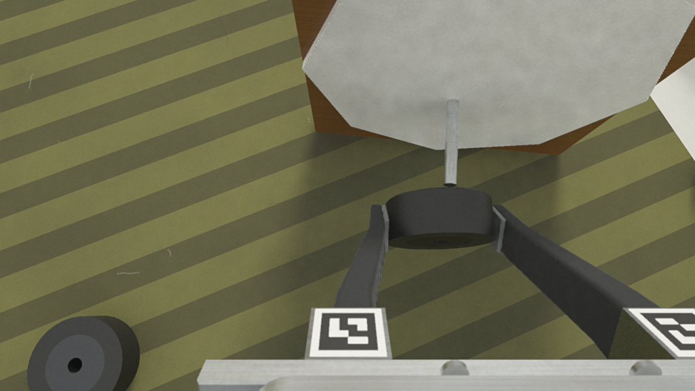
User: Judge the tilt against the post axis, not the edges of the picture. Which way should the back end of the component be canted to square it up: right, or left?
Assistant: It should be canted left.

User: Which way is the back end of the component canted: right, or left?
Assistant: It's canted right.

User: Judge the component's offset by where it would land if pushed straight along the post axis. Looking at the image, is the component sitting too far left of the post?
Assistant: Yes

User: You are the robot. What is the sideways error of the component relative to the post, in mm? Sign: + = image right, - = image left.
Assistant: -5 mm

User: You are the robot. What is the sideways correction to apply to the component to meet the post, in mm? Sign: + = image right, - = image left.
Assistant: +5 mm
